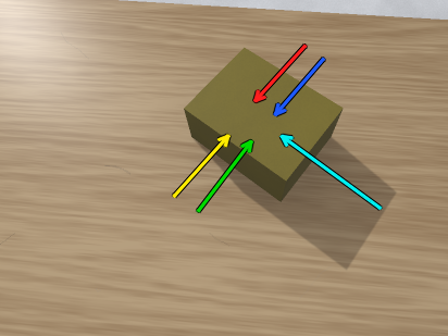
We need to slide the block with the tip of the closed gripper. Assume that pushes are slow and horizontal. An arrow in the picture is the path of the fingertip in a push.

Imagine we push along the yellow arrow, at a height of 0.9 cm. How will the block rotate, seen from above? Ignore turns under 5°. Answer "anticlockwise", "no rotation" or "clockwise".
clockwise
